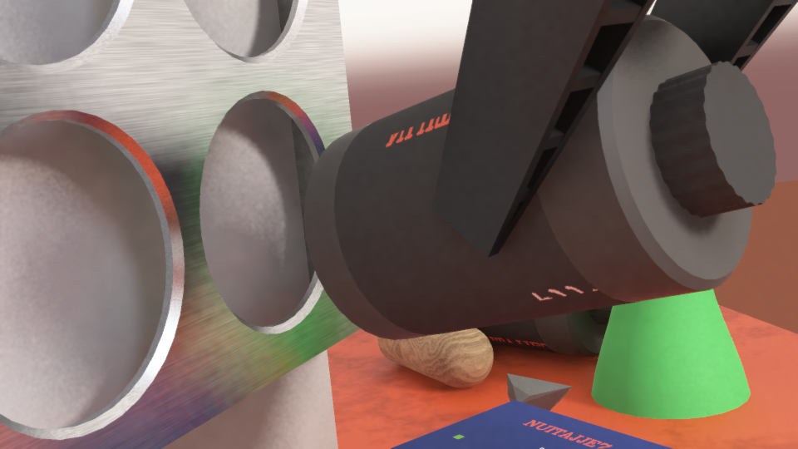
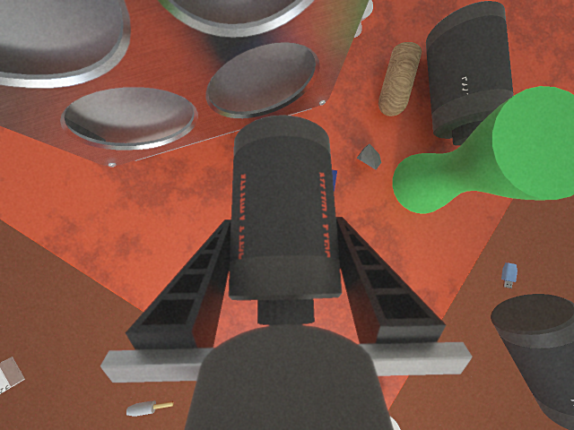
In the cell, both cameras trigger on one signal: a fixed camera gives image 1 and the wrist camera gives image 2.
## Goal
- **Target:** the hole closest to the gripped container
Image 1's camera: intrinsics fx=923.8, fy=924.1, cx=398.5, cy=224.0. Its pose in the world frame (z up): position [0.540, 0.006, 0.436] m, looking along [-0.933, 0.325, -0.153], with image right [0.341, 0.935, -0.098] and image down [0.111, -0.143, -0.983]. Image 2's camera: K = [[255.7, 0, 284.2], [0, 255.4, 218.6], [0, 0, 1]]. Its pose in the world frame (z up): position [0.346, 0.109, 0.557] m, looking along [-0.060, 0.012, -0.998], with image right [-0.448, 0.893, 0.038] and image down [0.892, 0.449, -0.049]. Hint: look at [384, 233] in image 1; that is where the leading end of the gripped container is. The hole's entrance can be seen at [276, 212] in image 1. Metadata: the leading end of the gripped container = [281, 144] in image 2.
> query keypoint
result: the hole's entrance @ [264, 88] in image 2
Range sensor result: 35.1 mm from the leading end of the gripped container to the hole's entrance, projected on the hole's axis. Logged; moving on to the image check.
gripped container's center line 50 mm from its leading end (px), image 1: [521, 195]
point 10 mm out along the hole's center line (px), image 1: [304, 211]
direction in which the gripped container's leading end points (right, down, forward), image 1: [-0.69, 0.20, 0.70]
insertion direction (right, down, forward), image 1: [-0.90, 0.02, 0.44]
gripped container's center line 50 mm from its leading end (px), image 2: [283, 218]
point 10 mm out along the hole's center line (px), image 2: [268, 103]
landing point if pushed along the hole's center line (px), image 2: [265, 94]
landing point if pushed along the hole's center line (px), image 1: [280, 235]
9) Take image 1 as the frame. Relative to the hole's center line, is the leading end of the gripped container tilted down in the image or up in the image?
down
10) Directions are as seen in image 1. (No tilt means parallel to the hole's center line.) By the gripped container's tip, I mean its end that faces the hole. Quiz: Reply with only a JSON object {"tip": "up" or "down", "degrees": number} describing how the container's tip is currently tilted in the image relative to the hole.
{"tip": "down", "degrees": 11}
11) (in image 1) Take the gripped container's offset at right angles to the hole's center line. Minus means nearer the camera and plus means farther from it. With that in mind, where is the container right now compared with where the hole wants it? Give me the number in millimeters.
+1.9 mm
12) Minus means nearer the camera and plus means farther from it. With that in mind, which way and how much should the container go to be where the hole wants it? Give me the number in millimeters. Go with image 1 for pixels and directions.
-1.9 mm
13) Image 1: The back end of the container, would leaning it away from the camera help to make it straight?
Yes
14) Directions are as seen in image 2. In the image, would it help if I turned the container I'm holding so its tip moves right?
No
